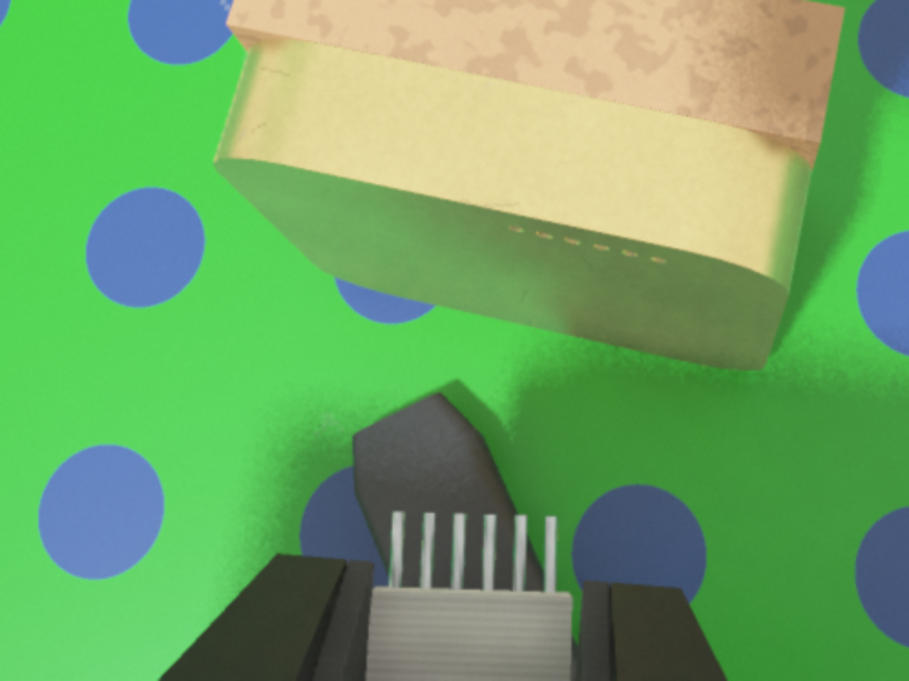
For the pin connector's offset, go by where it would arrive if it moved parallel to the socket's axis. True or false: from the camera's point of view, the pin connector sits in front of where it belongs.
False
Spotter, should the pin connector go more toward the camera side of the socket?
Yes
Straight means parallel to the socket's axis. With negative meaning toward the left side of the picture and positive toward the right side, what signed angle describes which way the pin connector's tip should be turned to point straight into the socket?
+12°
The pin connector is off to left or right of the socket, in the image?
Left
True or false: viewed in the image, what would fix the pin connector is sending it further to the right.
True
